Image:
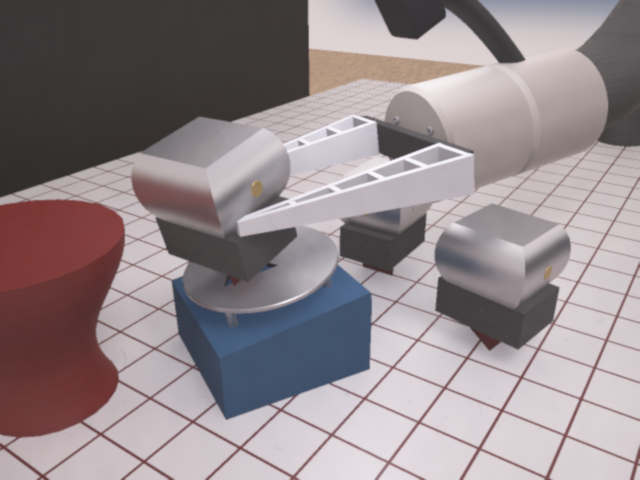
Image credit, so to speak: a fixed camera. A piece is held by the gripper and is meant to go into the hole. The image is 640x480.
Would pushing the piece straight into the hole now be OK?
No. Tilt the piece's tail end 2° right and 5° away from the camera, pivoting on its tip. Turn it 27° clockwise, as seen from its tail end. Shift the piece 3 mm right and 2 mm away from the camera. Then push it straight in.
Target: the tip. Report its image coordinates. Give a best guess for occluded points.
[239, 268]
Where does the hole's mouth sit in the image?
[245, 268]
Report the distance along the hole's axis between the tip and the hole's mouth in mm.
2 mm
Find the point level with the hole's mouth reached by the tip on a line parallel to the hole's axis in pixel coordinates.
[240, 271]
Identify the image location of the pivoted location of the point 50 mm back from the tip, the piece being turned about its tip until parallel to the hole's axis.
[220, 188]
